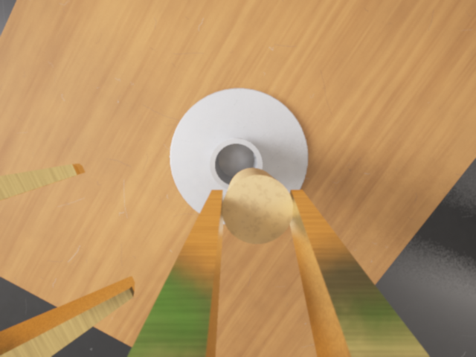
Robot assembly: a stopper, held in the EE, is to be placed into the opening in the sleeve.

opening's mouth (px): [236, 165]
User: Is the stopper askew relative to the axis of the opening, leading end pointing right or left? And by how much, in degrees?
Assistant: 0 degrees
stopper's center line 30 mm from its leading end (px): [256, 205]
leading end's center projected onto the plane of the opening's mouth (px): [249, 180]
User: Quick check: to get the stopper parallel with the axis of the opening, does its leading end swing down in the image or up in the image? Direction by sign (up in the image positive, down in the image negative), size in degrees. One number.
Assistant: 0
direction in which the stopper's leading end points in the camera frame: [0.00, -0.17, 0.99]
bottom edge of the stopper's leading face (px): [252, 215]
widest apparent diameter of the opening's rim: 43 px
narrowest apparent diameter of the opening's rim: 42 px
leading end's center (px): [252, 191]
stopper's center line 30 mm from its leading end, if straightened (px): [256, 205]
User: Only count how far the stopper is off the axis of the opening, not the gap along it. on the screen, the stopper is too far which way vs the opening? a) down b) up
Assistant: a
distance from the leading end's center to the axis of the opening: 14.8 mm
